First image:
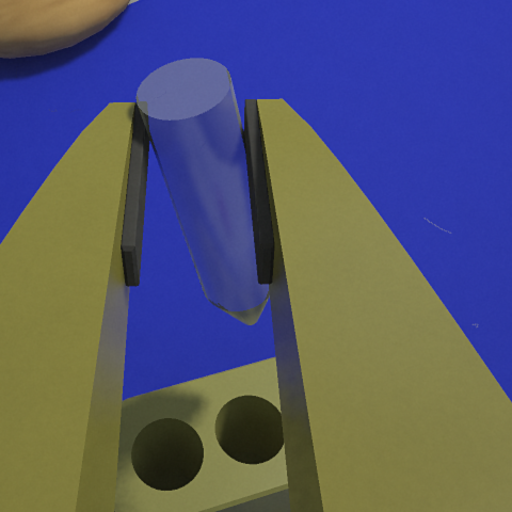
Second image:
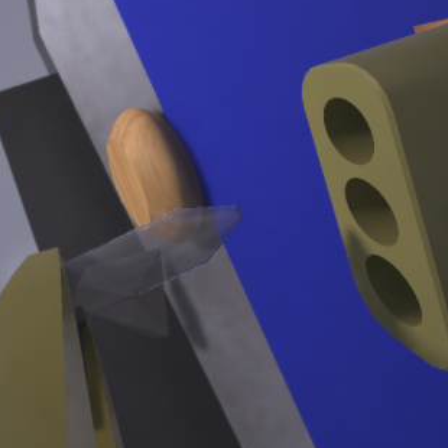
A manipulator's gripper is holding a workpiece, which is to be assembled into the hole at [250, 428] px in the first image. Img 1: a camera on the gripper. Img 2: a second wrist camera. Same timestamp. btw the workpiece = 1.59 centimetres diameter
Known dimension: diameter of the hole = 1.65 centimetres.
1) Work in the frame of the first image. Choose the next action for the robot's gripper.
Swing the workpiece's rear end 11.0 degrees right, pivoting on its tip. Shift the workpiece 0.14 cm right and 1.30 cm to the near side. Then push it straight in.
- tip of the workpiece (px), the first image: [250, 317]
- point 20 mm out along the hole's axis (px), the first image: [253, 383]
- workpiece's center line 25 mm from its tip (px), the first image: [229, 246]
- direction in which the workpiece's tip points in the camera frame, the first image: [0.23, 0.74, 0.64]
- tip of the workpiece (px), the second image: [239, 212]
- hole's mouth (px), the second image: [369, 211]
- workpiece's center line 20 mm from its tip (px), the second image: [172, 244]
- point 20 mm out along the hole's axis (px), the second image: [284, 236]
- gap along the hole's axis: 2.50 cm
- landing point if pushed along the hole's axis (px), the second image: [332, 184]
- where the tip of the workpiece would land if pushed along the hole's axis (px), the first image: [247, 376]

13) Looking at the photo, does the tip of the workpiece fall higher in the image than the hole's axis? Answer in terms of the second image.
yes

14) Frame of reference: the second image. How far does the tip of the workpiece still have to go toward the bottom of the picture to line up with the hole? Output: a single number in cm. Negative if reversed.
+0.85
